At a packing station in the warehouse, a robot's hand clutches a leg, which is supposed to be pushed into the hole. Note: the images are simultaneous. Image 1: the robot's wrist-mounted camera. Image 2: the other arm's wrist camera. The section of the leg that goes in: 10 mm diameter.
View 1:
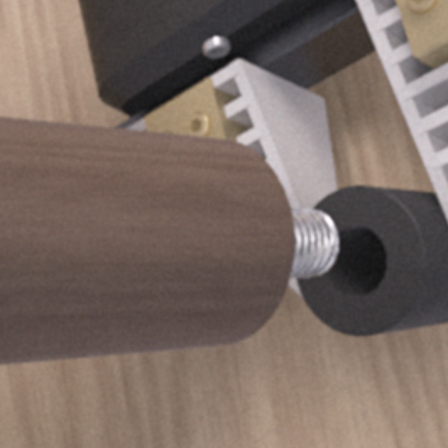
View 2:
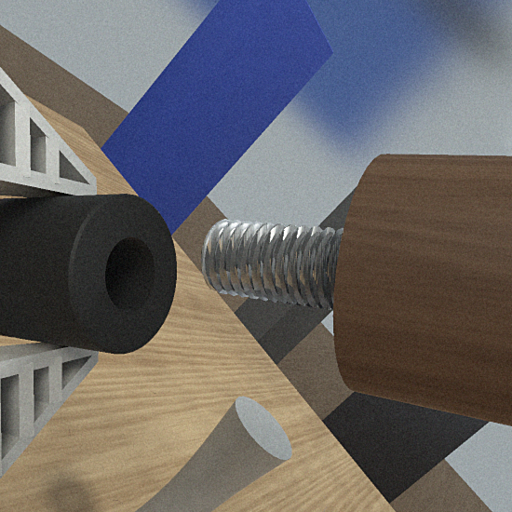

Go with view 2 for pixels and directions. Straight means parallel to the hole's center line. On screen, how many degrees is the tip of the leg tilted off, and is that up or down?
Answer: 4.0°, up
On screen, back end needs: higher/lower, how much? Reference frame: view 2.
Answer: Higher, 4.0°
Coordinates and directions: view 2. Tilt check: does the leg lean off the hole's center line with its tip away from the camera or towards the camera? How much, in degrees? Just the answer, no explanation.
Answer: away, 1.7 degrees
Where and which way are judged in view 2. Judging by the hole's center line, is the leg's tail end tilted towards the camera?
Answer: yes
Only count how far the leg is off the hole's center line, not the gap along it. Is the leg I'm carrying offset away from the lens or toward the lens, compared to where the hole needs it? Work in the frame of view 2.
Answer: It's offset toward the lens.
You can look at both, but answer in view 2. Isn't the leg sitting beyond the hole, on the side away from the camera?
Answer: No
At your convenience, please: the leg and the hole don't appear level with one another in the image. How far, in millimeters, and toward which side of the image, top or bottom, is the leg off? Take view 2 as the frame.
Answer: Toward the top, 3.3 mm
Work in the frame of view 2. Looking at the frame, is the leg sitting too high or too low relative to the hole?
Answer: Too high
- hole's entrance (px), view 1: [355, 261]
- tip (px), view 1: [312, 243]
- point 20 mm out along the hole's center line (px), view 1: [286, 263]
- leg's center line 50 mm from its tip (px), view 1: [27, 241]
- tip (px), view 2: [220, 256]
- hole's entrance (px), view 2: [131, 274]
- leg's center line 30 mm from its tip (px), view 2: [462, 284]
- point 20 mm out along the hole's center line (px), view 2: [247, 281]
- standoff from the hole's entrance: 16.8 mm
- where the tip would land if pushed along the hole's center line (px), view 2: [124, 252]
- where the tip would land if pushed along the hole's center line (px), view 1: [369, 243]
